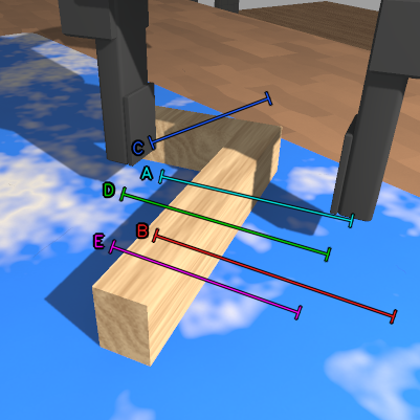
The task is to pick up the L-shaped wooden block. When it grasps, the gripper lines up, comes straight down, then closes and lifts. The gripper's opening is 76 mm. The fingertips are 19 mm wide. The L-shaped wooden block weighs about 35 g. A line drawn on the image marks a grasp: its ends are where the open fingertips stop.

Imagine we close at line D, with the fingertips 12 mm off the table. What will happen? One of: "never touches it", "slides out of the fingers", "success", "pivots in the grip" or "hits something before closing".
success
